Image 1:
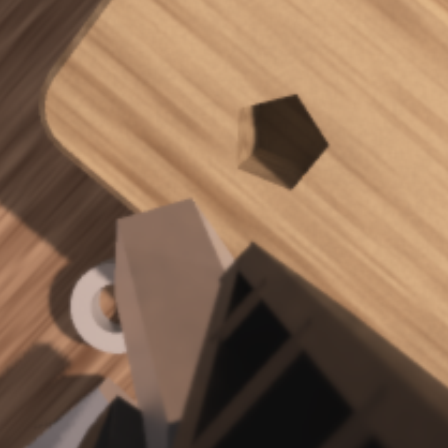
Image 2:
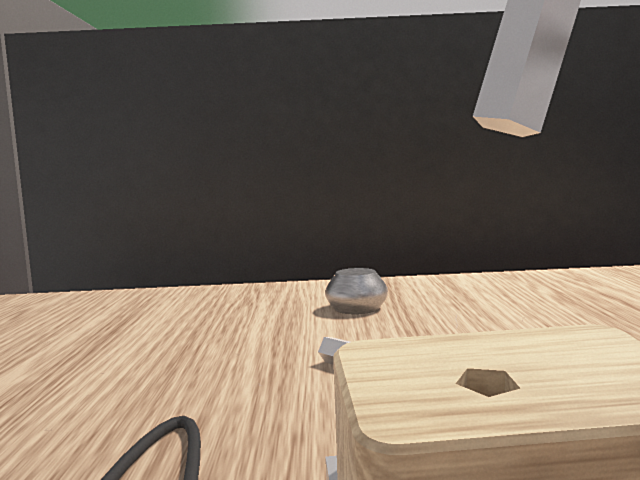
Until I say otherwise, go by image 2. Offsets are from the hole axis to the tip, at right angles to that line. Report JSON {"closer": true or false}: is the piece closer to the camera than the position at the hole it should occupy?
{"closer": true}
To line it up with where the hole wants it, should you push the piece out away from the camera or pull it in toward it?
Push out
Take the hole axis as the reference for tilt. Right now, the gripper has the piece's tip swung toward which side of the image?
Left
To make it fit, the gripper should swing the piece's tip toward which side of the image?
Right
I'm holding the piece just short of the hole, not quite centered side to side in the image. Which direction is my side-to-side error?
Rightward.
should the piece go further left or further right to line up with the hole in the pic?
further left
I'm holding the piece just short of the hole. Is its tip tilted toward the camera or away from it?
Toward the camera.
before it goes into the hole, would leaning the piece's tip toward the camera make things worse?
yes
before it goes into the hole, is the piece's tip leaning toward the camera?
yes
